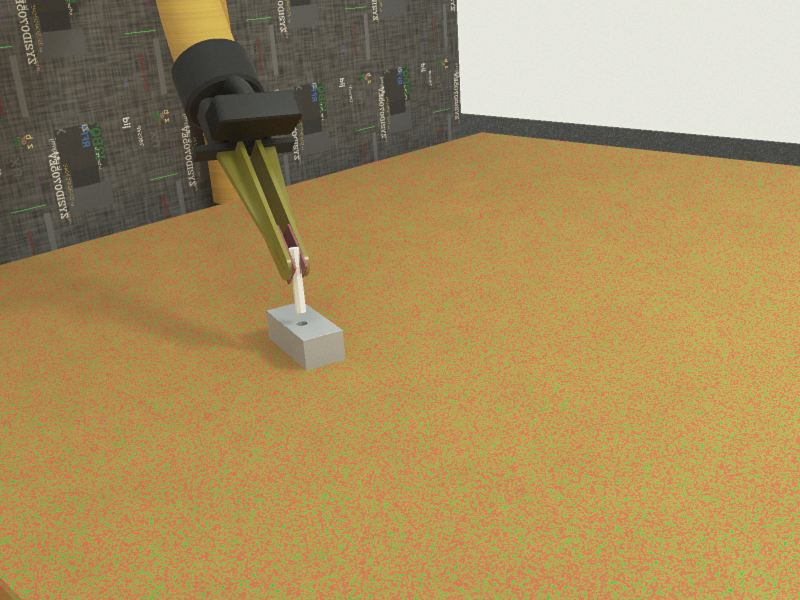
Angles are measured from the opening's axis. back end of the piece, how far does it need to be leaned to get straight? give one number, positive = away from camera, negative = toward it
-9.3°
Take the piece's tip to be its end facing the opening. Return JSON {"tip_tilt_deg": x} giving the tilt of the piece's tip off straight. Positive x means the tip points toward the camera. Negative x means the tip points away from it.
{"tip_tilt_deg": 9.3}
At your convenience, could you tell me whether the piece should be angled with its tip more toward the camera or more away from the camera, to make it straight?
Away
